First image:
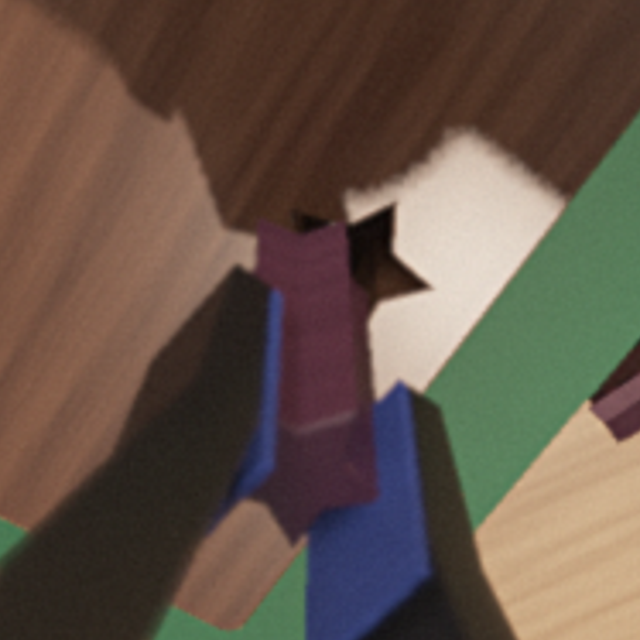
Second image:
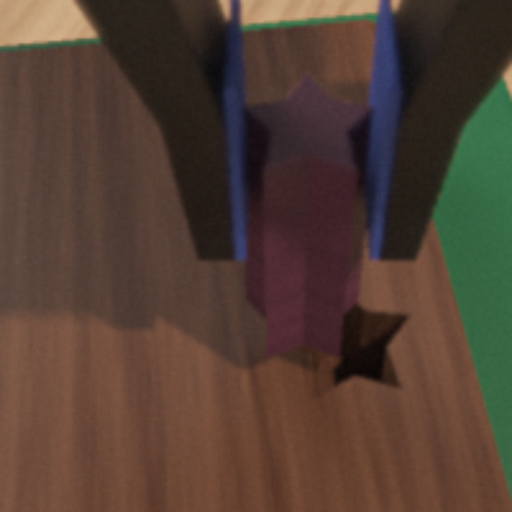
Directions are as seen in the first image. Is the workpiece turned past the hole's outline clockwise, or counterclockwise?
clockwise

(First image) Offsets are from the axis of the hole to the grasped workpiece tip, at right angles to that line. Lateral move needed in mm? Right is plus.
5.1 mm

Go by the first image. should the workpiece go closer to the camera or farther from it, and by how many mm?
farther from the camera, 3.3 mm
